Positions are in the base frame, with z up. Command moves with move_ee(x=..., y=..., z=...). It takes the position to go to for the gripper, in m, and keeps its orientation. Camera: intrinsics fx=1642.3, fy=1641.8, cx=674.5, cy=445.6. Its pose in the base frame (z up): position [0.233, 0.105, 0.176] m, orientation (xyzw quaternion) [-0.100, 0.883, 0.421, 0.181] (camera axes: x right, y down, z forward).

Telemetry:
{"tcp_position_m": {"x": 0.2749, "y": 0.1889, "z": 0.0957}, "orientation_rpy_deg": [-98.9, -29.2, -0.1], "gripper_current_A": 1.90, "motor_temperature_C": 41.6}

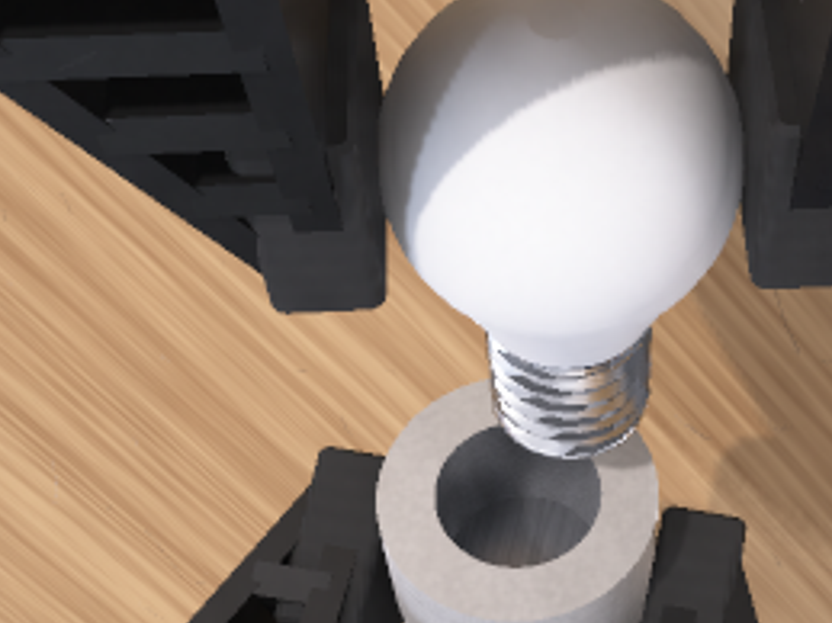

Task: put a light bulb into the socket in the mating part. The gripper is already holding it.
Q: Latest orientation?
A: [-98.9, -29.2, -0.1]

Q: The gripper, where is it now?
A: {"x": 0.2749, "y": 0.1889, "z": 0.0957}

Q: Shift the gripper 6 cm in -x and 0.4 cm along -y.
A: move_ee(x=0.2149, y=0.1849, z=0.0957)

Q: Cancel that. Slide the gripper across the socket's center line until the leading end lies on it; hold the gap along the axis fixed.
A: move_ee(x=0.2770, y=0.1896, z=0.1026)
